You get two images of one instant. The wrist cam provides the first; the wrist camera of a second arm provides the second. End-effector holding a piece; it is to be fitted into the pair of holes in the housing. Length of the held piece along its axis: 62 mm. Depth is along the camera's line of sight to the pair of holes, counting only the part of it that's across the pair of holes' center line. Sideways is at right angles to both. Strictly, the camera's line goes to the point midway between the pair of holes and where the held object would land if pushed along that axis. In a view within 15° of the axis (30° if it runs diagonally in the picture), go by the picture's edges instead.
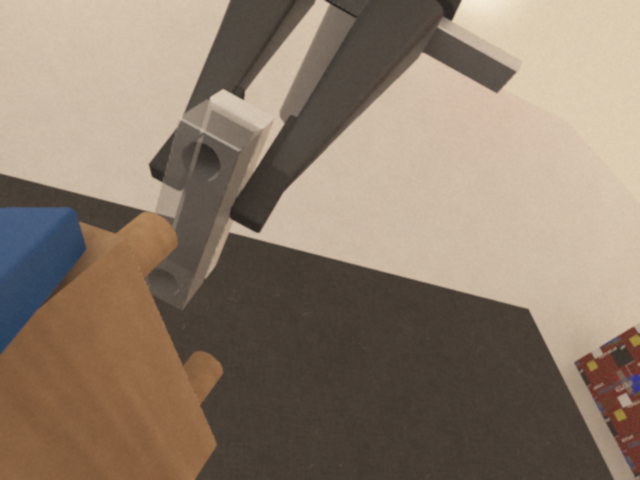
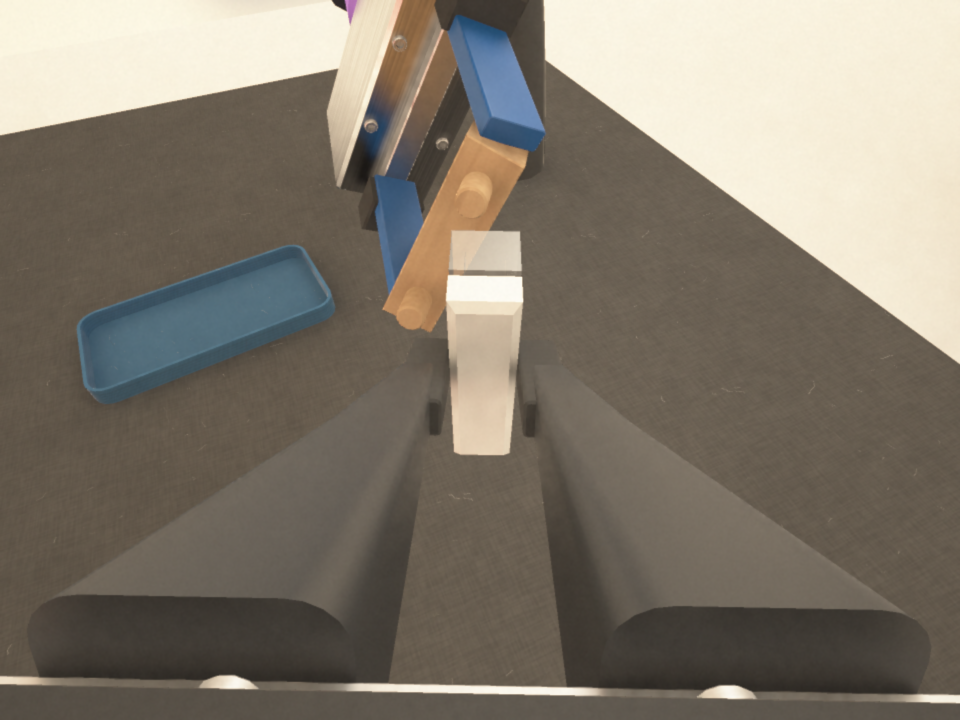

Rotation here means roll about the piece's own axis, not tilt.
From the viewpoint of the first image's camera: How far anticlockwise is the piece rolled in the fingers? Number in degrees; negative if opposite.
-1

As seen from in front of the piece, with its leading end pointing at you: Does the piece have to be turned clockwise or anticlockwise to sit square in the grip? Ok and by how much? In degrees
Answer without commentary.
clockwise, 1 degree

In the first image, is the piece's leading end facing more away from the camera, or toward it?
away

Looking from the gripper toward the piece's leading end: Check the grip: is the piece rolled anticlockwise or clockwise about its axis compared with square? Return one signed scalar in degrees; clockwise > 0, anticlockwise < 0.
1

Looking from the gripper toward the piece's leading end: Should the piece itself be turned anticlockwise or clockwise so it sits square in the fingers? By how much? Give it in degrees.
anticlockwise, 1 degree
